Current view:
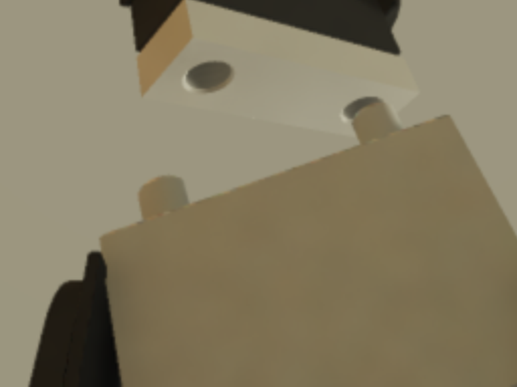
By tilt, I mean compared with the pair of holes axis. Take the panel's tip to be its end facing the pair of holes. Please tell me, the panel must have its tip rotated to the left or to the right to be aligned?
To the right.

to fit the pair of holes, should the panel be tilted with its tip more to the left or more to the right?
right

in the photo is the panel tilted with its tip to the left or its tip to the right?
left

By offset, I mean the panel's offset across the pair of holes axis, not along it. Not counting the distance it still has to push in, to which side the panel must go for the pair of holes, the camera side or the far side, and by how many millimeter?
To the far side, 6 mm.

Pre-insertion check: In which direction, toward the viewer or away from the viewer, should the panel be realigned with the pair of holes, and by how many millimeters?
Away from the viewer, 6 mm

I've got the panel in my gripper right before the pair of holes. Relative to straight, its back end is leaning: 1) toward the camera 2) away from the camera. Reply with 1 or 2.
2

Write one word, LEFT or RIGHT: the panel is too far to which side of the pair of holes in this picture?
LEFT

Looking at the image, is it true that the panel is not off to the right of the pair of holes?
Yes

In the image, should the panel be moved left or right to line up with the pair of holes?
Right

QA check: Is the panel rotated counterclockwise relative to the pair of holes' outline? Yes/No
Yes

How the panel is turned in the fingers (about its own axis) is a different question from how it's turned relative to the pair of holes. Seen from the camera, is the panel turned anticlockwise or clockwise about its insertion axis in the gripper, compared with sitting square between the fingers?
Clockwise
